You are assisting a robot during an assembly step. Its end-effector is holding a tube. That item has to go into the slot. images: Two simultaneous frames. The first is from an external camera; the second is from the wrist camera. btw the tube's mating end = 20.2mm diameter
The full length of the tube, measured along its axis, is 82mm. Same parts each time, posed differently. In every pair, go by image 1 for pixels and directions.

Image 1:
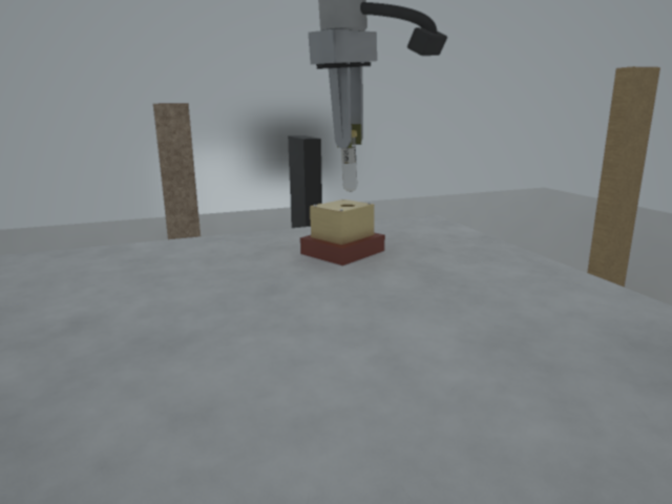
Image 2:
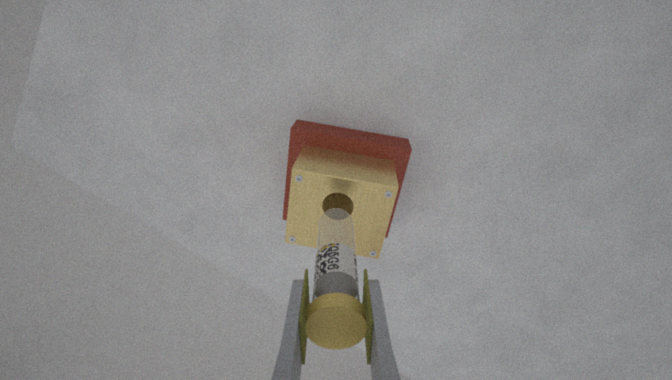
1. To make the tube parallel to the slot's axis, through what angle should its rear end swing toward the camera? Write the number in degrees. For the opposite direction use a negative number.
-4

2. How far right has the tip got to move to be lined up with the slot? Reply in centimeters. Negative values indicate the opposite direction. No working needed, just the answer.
-0.39

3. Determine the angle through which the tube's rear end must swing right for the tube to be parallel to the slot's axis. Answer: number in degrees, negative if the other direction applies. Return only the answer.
3

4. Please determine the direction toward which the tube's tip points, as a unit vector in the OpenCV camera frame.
[0.06, 0.94, 0.34]

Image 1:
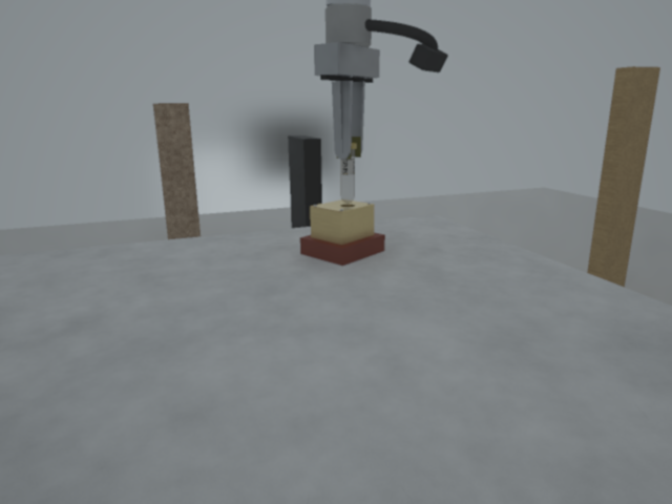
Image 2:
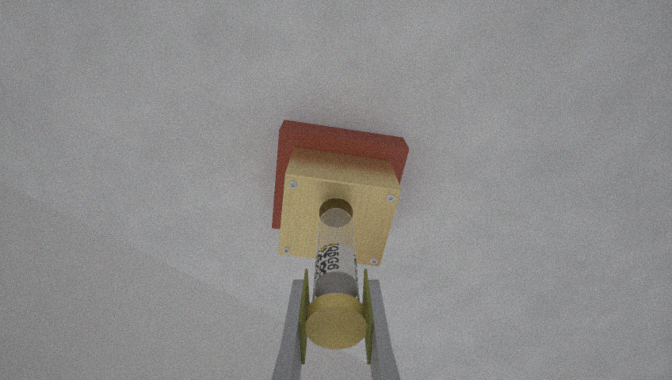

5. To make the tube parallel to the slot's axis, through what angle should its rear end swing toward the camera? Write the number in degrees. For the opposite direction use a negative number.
0

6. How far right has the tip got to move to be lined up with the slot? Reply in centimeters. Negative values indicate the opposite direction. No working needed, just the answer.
0.00

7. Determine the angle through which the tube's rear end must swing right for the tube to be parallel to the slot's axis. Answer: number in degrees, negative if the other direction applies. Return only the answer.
0

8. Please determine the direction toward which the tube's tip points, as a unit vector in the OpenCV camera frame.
[0.01, 0.96, 0.27]

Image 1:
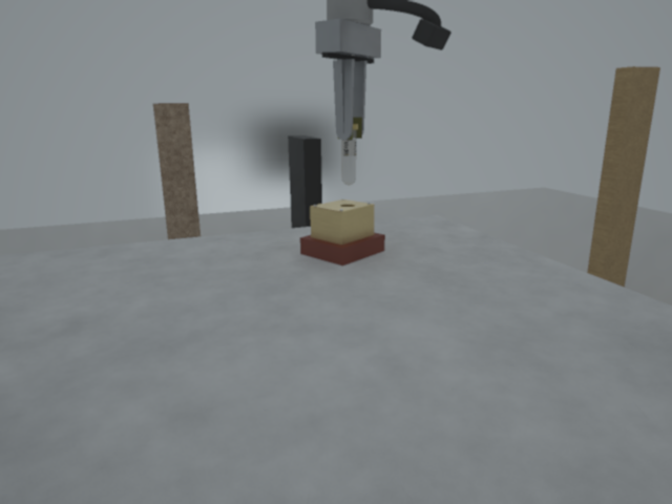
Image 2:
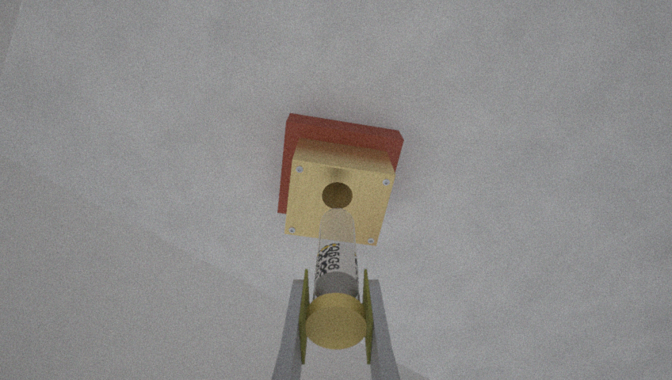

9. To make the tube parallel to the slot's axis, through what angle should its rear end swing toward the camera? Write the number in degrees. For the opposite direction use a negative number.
1

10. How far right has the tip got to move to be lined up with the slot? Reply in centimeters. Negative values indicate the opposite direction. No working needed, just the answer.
-0.15

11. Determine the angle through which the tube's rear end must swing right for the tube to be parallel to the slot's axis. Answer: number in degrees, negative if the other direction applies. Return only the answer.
0

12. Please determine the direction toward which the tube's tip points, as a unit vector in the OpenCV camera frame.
[0.01, 0.96, 0.27]

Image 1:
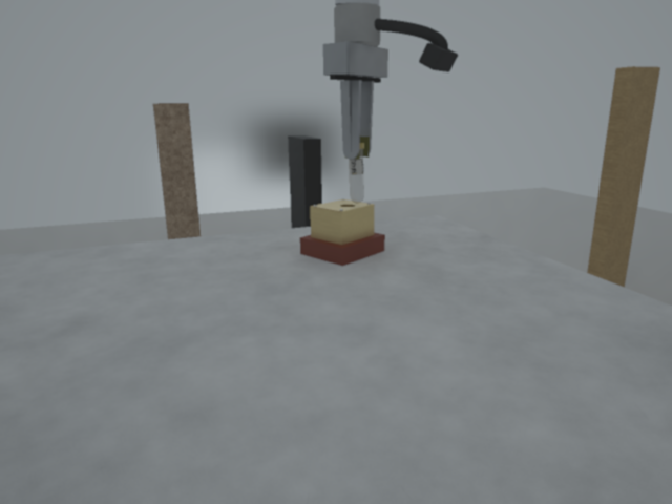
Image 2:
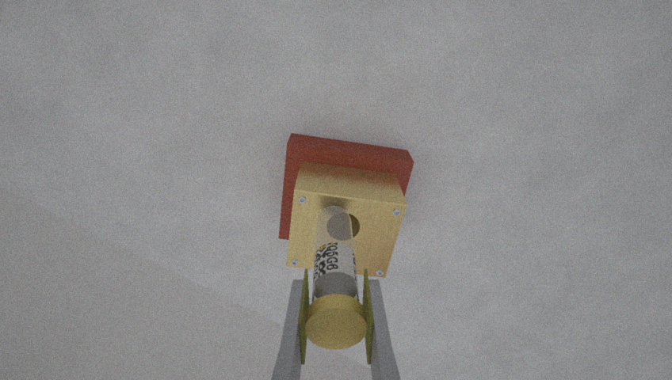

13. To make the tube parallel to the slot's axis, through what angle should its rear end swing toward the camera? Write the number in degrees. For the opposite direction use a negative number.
0

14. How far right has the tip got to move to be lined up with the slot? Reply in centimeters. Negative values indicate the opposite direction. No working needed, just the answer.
-1.34

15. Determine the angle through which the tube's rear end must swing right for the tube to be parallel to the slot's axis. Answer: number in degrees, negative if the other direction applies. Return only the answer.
2

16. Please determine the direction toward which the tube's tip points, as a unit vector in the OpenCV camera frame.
[0.04, 0.96, 0.27]

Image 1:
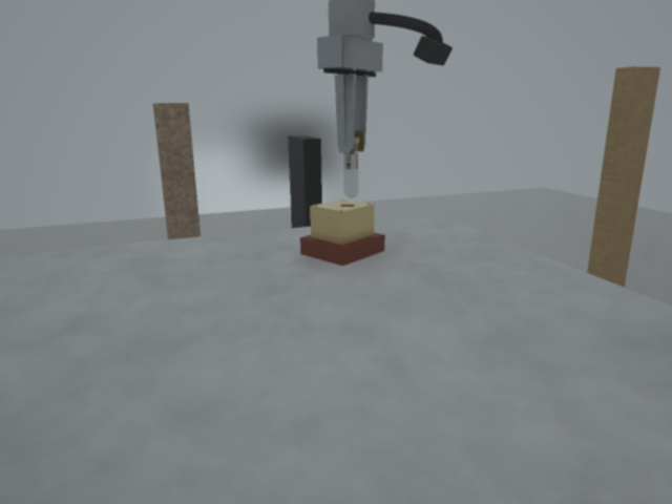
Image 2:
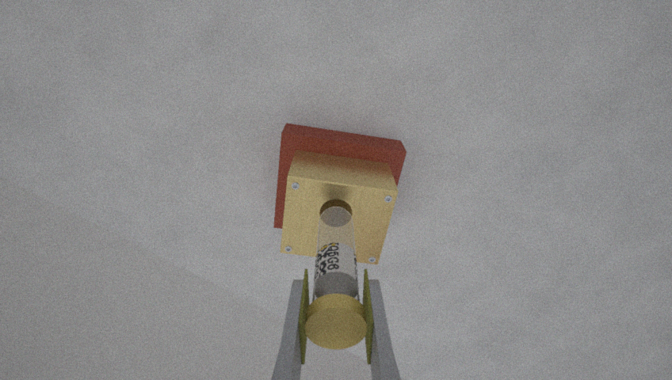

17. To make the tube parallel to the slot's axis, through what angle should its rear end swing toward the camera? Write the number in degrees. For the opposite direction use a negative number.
1

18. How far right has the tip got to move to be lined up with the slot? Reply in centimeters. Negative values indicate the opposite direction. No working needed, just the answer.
-0.52

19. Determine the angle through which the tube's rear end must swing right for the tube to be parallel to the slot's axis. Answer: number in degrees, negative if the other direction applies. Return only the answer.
1

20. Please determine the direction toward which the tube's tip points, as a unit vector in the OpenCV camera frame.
[0.03, 0.96, 0.26]
